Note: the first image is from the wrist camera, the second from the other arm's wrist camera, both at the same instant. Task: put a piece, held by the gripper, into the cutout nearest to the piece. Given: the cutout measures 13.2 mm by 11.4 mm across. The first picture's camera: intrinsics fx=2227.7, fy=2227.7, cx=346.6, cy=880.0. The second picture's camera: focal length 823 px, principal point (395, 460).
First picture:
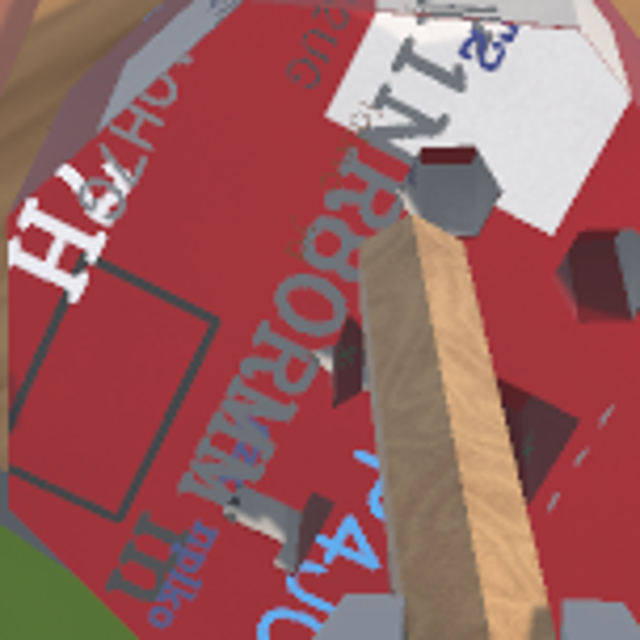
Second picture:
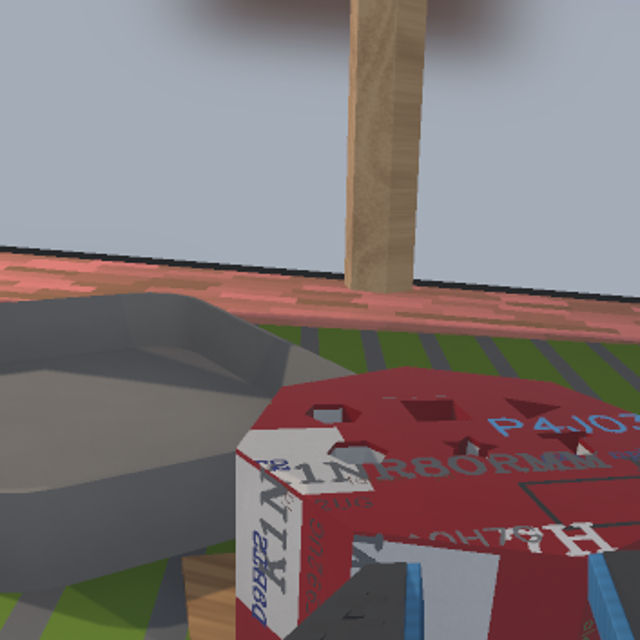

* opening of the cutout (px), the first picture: (449, 193)
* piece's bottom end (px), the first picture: (410, 271)
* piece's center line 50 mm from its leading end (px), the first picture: (443, 461)
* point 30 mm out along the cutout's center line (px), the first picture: (452, 276)
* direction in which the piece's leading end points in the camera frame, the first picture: [-0.04, -0.57, 0.82]
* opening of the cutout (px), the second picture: (358, 452)
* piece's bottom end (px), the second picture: (378, 287)
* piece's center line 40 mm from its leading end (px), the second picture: (386, 42)
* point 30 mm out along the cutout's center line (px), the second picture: (367, 306)
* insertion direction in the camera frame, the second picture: [-0.08, 0.91, 0.40]
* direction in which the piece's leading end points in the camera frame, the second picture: [-0.04, 0.94, 0.35]
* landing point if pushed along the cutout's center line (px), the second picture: (365, 462)
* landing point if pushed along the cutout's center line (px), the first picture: (411, 176)
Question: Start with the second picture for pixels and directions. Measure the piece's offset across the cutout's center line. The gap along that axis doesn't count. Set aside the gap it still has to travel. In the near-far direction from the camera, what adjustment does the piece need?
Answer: Move it farther from the camera.
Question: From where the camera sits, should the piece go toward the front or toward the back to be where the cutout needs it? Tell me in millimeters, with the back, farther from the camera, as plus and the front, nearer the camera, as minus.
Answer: +5 mm
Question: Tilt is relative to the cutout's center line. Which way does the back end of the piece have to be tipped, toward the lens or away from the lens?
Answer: Toward the lens
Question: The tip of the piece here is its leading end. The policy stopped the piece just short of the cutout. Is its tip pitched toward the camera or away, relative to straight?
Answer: Its tip is pitched toward the camera.
